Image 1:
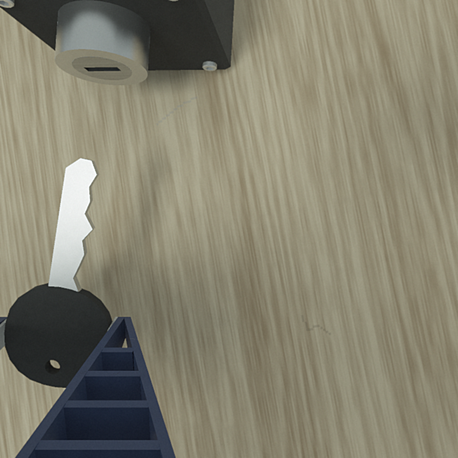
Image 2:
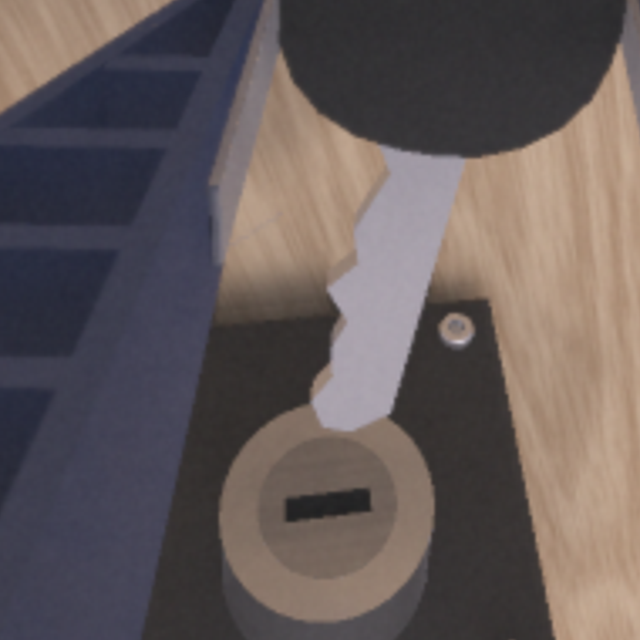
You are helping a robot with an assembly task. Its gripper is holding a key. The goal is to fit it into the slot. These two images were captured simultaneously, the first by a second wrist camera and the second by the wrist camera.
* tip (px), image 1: x=87, y=159
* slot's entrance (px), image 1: x=102, y=69
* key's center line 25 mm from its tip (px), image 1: x=72, y=256
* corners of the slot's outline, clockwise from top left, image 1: x=83, y=67, x=117, y=66, x=121, y=70, x=88, y=71
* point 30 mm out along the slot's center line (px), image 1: x=94, y=185
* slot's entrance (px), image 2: x=327, y=504
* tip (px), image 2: x=338, y=419
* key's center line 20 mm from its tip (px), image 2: x=382, y=257
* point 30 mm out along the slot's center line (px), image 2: x=333, y=344
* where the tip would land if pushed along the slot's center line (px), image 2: x=332, y=544
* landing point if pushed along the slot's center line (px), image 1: x=94, y=62
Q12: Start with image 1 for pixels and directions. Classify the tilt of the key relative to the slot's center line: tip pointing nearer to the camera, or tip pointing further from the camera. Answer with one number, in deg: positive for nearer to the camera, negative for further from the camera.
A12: 14
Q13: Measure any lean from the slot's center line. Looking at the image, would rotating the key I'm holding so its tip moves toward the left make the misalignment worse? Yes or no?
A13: No
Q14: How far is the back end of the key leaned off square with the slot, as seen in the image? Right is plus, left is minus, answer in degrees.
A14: -5°
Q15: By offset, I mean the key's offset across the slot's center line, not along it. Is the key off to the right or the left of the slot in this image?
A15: The left
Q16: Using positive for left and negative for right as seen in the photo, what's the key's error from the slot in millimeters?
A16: +2.1 mm
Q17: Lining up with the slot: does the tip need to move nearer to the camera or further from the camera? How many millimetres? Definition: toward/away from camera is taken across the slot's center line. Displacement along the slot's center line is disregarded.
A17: 3.5 mm further
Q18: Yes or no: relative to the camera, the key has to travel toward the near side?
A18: No
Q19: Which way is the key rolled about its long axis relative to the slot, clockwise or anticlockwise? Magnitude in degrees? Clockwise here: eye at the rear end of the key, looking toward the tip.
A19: 10° clockwise
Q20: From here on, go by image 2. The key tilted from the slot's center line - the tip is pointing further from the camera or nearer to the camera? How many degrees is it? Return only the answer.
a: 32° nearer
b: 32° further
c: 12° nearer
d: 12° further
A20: c
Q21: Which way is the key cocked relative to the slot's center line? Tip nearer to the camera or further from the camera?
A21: nearer
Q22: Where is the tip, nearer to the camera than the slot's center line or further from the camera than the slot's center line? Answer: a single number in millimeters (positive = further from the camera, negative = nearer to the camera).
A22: -4.1
